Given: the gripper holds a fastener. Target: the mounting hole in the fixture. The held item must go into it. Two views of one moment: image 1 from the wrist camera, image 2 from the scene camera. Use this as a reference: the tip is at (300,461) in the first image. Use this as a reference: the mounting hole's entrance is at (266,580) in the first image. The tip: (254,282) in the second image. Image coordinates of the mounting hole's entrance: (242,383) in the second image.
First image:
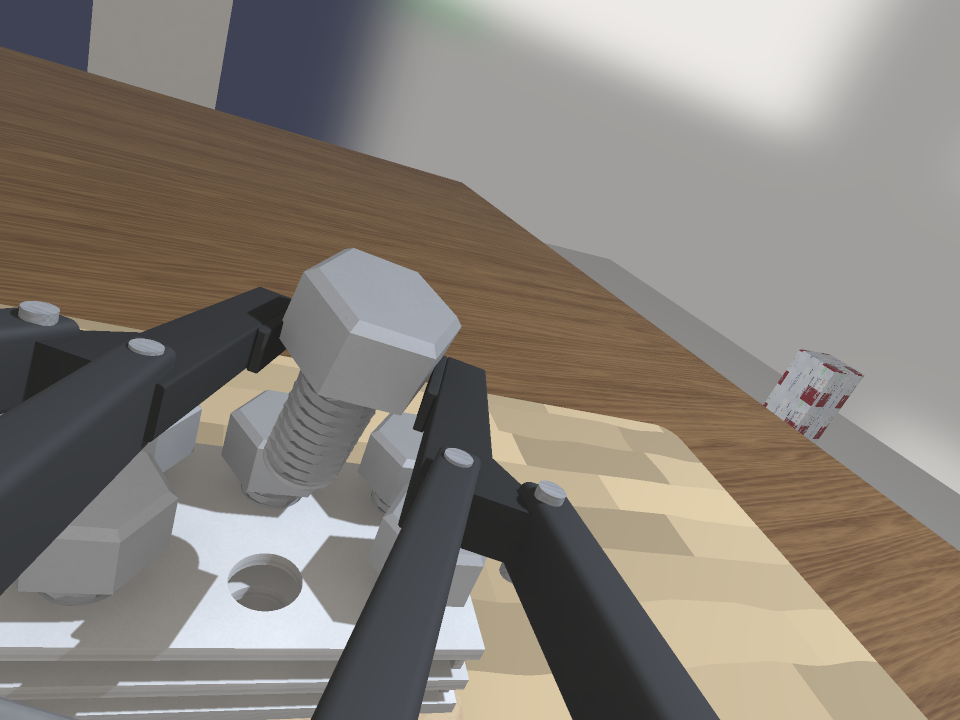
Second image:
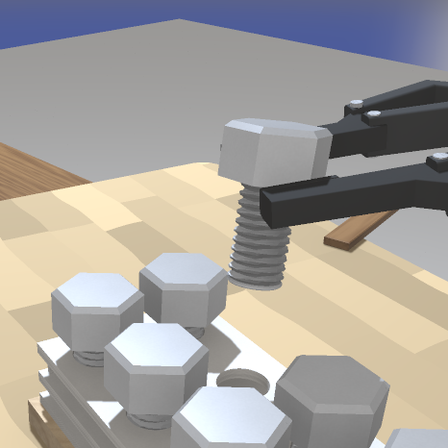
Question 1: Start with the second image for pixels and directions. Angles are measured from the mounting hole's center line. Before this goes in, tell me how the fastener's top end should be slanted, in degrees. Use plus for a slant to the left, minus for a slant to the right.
+3°

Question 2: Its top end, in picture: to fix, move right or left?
left

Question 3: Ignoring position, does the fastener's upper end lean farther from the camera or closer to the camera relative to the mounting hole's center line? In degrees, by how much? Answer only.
12° farther

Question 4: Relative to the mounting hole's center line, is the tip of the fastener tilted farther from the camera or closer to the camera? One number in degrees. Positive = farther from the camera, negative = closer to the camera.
-12
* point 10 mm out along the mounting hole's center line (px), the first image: (273,555)
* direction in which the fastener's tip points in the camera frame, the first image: [-0.50, 0.72, 0.48]
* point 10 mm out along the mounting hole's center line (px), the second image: (245,361)
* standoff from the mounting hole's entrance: 43.2 mm
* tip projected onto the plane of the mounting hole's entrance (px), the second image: (243,383)
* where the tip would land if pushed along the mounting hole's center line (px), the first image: (265,581)
